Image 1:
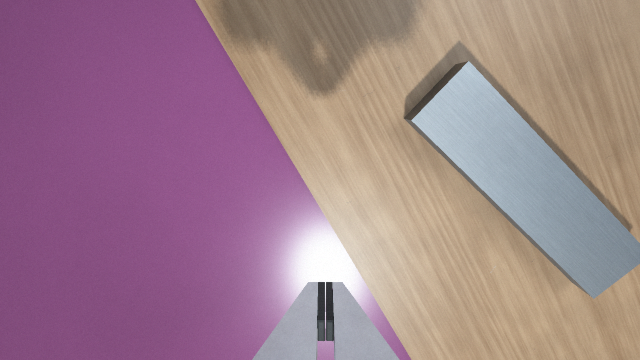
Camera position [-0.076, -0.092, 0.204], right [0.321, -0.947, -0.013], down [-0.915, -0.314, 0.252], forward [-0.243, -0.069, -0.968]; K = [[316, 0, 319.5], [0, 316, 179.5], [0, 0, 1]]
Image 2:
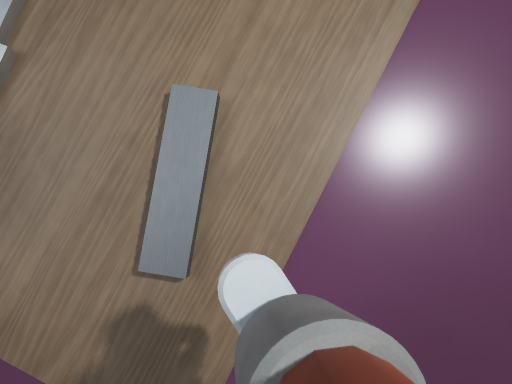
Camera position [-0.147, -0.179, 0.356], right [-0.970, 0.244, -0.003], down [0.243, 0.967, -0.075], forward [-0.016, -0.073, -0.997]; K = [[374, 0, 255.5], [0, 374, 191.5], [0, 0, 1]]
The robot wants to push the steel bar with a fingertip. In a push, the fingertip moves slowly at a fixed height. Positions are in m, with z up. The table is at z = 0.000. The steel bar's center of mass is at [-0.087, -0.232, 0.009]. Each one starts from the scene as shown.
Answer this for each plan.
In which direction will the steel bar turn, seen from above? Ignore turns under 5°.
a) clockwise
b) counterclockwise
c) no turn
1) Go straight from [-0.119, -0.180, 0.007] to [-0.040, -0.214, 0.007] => a
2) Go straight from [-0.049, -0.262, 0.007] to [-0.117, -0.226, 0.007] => a
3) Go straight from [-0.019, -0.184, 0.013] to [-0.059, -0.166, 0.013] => b
